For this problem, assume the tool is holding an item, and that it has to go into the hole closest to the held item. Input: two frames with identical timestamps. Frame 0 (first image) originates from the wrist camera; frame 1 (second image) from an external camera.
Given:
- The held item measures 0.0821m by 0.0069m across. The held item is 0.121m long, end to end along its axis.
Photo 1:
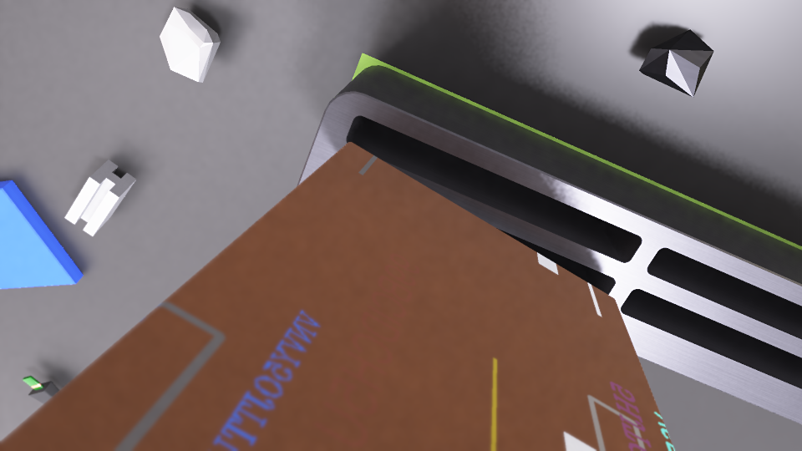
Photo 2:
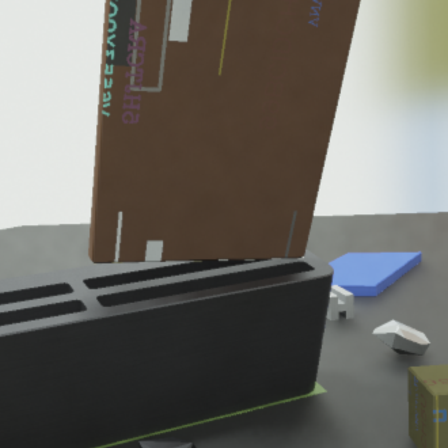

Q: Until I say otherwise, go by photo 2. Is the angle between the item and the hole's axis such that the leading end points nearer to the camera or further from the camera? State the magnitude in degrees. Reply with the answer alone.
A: nearer, 2°
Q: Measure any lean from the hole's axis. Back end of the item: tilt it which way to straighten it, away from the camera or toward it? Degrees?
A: Toward the camera, 2°
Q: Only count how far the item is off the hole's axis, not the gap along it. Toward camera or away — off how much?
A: 2.8 mm toward the camera.
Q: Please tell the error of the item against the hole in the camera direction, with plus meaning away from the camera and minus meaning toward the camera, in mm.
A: -2.8 mm
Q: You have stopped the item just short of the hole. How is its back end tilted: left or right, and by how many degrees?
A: Right, 4°
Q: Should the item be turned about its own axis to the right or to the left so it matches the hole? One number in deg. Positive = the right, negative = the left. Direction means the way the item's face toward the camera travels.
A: 6
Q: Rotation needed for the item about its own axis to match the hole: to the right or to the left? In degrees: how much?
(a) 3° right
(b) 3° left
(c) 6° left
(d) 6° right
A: d
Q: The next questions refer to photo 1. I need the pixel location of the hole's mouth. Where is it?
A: (473, 234)
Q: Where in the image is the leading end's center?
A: (477, 230)
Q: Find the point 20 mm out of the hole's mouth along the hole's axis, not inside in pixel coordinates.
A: (475, 266)
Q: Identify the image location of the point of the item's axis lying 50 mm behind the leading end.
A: (467, 320)
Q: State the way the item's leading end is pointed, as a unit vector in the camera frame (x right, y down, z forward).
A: [0.16, -0.33, 0.93]
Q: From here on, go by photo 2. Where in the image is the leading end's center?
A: (200, 258)
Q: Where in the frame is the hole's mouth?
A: (193, 267)
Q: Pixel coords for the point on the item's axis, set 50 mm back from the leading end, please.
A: (220, 118)
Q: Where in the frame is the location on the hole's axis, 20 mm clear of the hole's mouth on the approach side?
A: (196, 215)
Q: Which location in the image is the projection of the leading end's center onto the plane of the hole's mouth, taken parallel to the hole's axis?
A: (199, 270)
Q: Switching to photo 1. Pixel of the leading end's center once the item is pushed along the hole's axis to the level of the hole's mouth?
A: (476, 223)
